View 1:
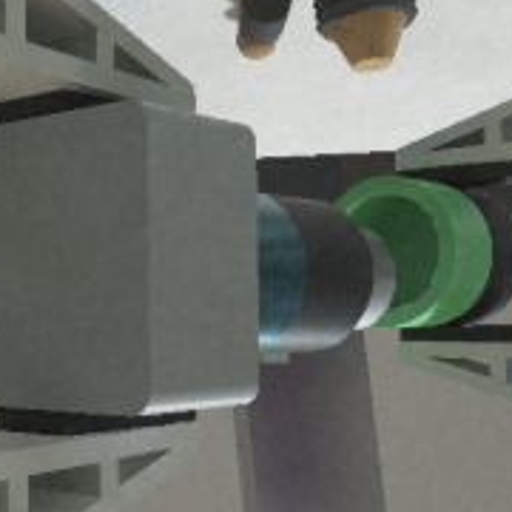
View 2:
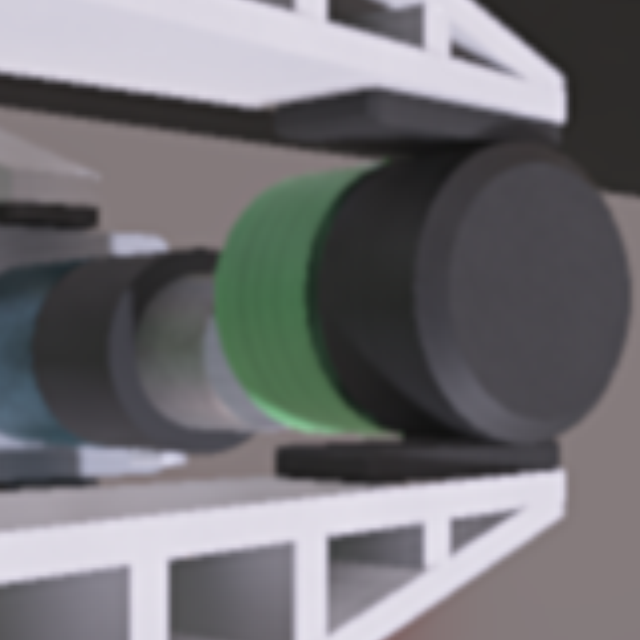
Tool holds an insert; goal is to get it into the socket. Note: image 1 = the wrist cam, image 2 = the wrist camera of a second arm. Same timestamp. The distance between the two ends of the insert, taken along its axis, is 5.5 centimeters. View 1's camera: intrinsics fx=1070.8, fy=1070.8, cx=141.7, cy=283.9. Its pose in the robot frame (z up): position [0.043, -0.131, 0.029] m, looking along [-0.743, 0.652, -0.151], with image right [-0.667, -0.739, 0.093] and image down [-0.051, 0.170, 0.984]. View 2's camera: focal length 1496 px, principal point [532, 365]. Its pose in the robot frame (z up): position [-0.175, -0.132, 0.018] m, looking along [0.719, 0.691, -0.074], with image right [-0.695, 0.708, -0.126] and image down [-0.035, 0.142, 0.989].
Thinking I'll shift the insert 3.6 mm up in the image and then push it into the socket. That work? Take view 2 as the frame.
Yes. It's already straight, so go ahead.
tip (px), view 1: [350, 277]
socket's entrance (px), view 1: [383, 251]
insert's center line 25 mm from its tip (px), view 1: [230, 272]
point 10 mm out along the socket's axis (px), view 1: [343, 248]
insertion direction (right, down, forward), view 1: [0.66, 0.02, 0.75]
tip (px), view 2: [271, 350]
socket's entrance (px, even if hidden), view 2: [325, 303]
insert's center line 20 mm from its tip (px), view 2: [144, 352]
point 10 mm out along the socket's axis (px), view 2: [251, 306]
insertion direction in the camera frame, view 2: [0.70, 0.00, -0.72]
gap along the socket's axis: 7.8 mm
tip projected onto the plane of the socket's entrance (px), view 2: [329, 349]
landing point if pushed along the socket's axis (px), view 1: [381, 278]
